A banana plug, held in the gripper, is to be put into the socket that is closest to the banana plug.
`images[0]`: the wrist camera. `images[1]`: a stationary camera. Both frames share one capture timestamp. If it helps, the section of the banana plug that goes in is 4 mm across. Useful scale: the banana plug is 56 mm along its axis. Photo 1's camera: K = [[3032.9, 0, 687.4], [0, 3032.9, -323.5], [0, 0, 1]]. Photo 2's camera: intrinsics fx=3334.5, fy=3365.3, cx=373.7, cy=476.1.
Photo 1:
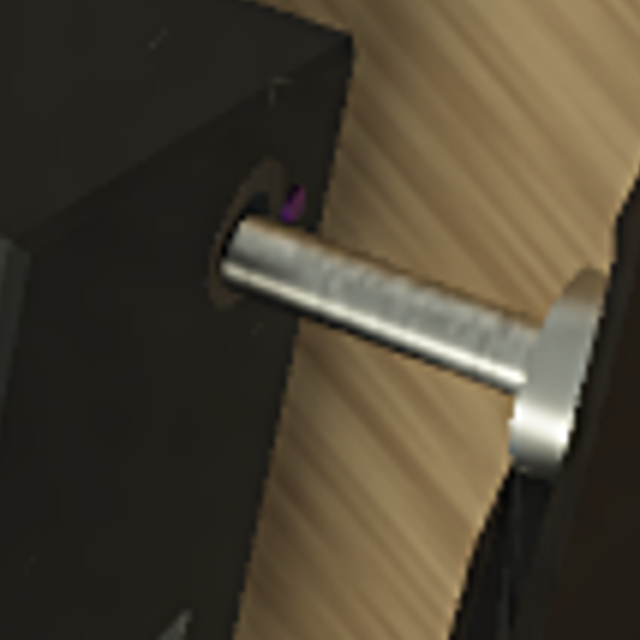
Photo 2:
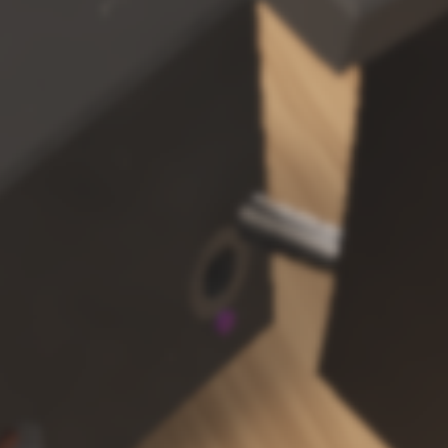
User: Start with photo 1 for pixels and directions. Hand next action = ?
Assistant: Move the banana plug 0.09 cm toward the top of the picture and 0.57 cm further from the camera. Then slide it straight in.
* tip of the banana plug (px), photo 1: (232, 247)
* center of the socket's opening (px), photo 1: (246, 233)
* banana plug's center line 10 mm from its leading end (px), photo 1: (408, 313)
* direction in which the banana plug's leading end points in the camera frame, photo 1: [-0.92, -0.28, 0.28]
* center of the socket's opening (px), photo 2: (219, 272)
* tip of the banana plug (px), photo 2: (245, 215)
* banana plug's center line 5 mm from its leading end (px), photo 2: (293, 236)
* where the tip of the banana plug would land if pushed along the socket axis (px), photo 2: (229, 209)
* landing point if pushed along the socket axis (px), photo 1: (203, 236)

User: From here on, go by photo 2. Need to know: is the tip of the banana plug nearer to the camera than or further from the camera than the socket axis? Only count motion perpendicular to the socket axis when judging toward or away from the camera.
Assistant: nearer

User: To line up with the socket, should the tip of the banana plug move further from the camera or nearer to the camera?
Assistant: further
